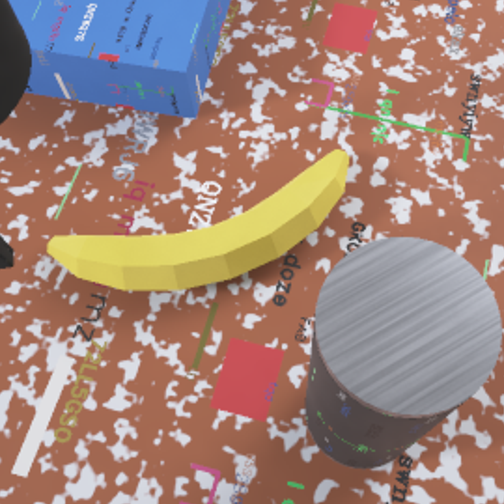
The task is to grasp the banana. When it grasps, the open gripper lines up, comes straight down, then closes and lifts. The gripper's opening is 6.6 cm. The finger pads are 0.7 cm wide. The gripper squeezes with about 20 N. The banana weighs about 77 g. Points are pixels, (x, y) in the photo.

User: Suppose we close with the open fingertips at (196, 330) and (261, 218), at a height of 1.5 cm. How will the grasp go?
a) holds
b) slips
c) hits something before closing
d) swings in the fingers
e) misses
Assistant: c
